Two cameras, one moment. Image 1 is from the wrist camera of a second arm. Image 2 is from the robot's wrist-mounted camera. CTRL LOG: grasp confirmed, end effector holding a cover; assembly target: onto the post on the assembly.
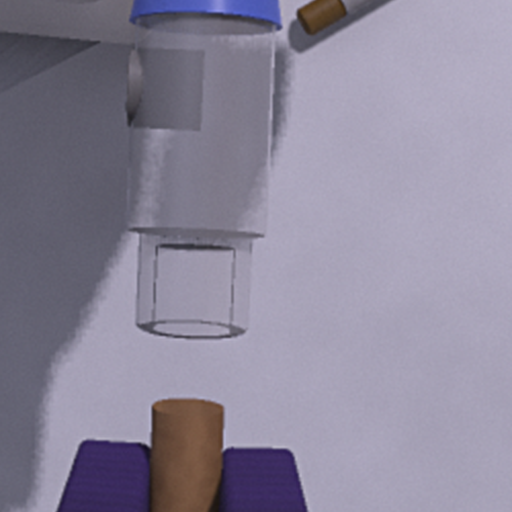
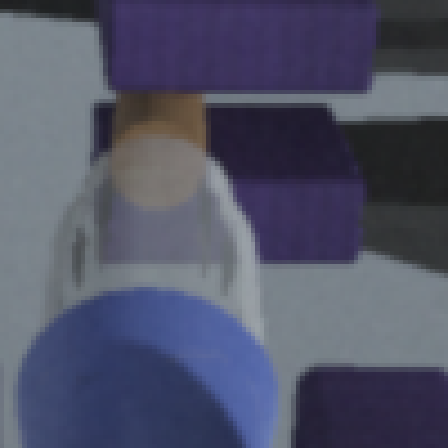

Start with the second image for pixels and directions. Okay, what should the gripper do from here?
It's lined up and straight, so slide it straight on.
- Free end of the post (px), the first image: (188, 406)
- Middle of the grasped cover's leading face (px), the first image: (191, 329)
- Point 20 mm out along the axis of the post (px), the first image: (196, 230)
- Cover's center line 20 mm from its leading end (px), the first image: (200, 149)
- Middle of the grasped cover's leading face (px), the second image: (155, 205)
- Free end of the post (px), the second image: (157, 165)
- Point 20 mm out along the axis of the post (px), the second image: (153, 261)
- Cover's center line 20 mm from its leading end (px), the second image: (151, 312)
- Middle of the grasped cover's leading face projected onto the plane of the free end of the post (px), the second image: (157, 165)
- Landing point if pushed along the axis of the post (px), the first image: (188, 406)
